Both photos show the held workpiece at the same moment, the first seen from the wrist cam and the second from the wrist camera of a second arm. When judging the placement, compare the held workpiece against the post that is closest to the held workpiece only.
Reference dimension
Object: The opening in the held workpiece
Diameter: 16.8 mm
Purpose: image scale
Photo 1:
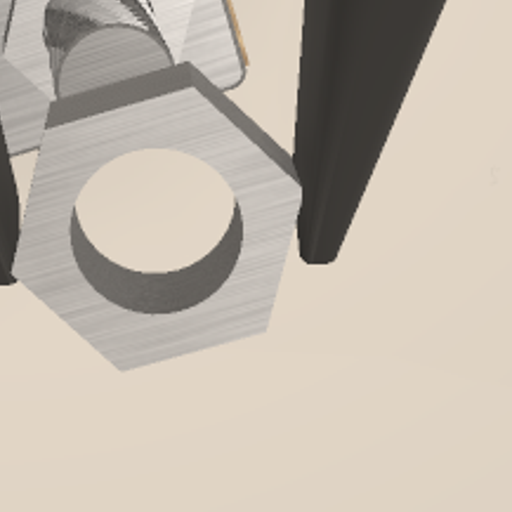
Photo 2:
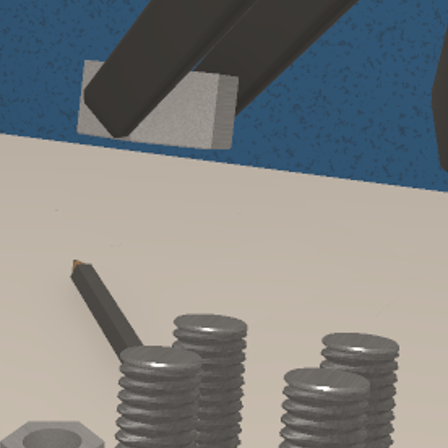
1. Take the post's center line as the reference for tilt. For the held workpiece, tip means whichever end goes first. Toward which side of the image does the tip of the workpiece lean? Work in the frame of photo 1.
Right

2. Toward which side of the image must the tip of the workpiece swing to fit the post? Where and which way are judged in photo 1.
Left

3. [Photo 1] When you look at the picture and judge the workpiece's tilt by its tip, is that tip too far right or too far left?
The tip is too far right.

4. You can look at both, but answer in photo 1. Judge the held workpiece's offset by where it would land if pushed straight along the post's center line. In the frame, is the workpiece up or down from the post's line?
It's down from the line in the frame.

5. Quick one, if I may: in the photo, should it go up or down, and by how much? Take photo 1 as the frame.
Up, 3.5 mm

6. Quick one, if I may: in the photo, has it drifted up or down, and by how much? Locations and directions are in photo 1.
Down, 3.5 mm

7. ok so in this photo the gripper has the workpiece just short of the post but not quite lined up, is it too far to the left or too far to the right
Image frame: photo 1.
too far to the right
